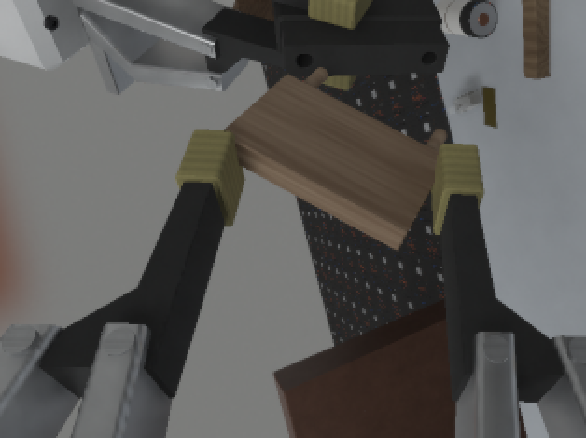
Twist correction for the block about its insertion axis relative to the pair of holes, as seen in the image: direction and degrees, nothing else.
counterclockwise 7.4°
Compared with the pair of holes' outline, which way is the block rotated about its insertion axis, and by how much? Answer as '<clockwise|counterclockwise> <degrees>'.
clockwise 7.4
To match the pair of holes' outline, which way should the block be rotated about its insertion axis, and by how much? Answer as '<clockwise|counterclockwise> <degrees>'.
counterclockwise 7.4
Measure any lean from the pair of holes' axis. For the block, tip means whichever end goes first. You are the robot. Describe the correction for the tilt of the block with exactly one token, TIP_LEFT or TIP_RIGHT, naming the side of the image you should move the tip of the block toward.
TIP_LEFT
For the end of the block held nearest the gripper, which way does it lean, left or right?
left
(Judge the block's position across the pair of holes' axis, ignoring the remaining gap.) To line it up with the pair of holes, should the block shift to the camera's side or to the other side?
the camera's side
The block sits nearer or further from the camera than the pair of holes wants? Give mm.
Further, 3 mm.
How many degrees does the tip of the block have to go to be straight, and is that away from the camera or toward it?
15.3°, toward the camera
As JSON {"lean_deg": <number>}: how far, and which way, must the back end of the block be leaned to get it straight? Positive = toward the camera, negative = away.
{"lean_deg": -15.3}
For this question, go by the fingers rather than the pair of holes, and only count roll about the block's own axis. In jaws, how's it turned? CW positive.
+11.2°
